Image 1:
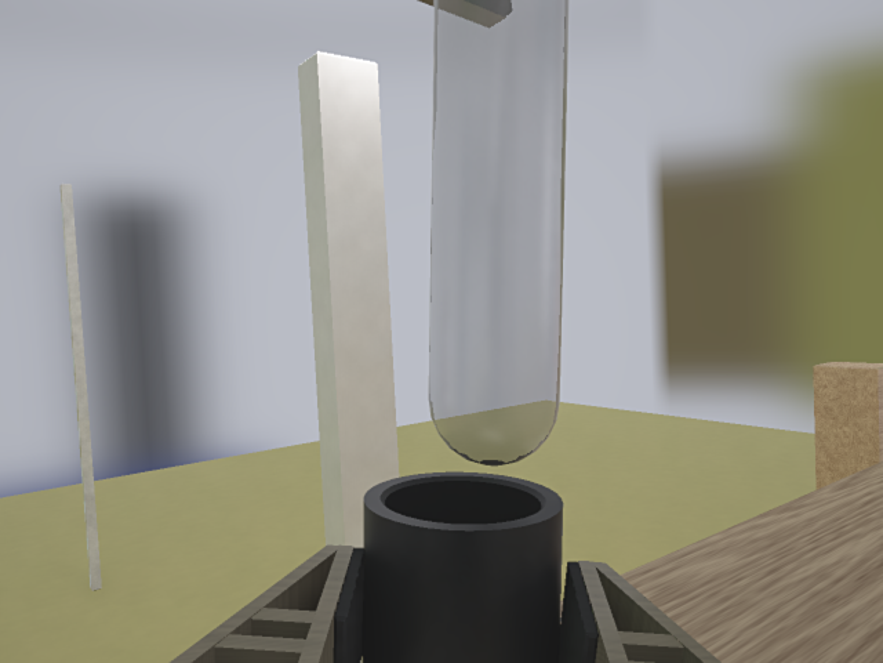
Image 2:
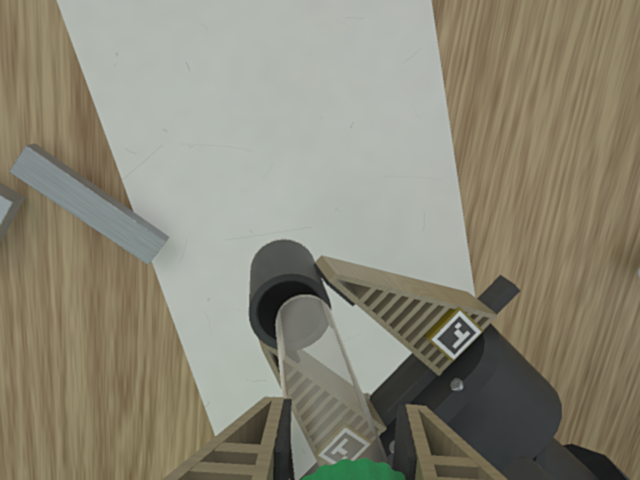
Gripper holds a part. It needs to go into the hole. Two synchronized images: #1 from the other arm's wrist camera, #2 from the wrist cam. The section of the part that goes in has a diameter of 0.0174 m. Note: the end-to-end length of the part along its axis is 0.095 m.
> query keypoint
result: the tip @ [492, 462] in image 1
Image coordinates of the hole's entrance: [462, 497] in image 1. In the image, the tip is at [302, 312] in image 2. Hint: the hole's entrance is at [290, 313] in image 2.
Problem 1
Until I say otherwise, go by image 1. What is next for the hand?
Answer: Move the part 4 mm left. Then guide it straight in.
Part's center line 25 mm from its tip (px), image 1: [496, 275]
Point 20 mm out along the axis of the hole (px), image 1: [465, 350]
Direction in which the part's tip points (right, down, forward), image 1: [-0.01, 1.00, 0.05]
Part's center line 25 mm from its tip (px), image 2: [311, 350]
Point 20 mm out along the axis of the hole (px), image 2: [295, 340]
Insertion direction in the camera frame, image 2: [-0.12, -0.25, 0.96]
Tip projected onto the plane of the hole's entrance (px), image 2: [301, 306]
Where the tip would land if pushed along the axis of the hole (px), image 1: [491, 499]
